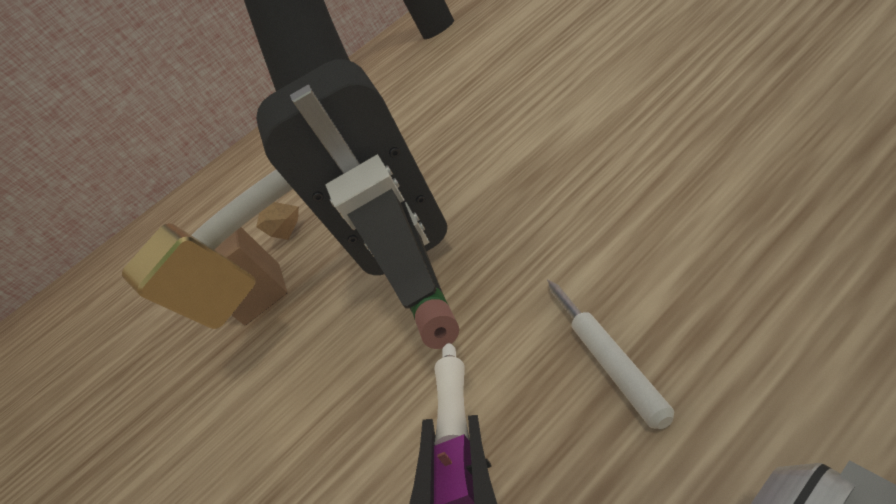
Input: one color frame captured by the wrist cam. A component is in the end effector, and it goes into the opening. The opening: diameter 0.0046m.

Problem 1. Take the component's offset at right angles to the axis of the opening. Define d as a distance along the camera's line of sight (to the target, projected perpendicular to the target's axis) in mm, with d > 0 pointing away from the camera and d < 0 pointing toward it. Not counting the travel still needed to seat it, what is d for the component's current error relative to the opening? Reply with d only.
-2.7
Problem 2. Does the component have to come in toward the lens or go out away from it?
out
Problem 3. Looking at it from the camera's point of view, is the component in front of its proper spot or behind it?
front
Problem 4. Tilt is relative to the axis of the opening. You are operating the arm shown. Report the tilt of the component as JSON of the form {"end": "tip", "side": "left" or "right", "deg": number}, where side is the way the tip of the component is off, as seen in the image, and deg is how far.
{"end": "tip", "side": "right", "deg": 14}
